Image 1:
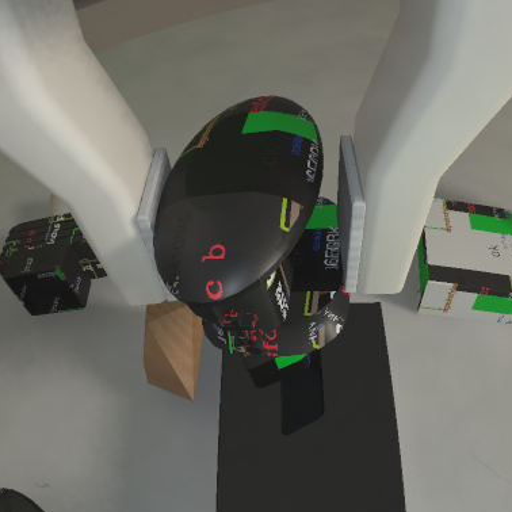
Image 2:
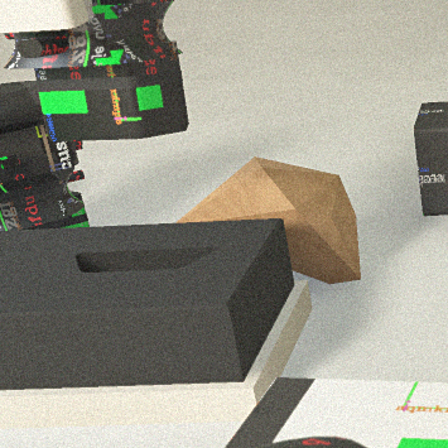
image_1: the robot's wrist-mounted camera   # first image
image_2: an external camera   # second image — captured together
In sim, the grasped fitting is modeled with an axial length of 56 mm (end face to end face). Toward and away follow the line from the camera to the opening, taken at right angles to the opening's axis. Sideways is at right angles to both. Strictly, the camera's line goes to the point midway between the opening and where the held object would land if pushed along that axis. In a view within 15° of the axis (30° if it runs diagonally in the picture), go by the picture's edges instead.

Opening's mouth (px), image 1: [301, 380]
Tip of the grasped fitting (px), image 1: [290, 328]
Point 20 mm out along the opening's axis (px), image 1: [300, 346]
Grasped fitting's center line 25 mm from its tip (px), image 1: [270, 265]
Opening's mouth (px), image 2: [139, 260]
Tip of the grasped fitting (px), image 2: [109, 136]
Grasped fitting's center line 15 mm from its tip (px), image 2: [97, 71]
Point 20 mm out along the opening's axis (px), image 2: [120, 183]
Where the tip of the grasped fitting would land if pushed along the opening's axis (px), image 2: [138, 256]
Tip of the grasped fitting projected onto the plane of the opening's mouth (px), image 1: [293, 383]
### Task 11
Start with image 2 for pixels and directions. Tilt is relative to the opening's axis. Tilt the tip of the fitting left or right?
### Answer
Right
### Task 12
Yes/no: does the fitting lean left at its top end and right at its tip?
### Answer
no
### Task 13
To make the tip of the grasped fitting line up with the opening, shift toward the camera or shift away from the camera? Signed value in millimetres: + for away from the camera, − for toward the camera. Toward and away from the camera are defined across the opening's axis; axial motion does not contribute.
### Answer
-2.7
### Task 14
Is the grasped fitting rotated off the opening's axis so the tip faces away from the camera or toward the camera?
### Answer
Toward
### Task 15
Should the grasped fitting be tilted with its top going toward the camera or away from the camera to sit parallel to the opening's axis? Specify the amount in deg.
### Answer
8° toward
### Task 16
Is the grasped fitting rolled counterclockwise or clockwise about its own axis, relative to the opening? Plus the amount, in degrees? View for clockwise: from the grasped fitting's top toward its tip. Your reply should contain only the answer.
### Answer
9° clockwise
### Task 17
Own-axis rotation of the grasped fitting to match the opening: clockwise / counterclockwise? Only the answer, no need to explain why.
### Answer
Counterclockwise
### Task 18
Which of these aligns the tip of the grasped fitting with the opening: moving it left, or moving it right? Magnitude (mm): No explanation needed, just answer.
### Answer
0.0 mm
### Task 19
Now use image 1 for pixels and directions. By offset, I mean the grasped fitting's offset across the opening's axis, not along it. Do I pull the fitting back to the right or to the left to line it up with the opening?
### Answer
right
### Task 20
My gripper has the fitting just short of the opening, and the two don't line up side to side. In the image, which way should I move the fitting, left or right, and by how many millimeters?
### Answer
Right, 2.5 mm
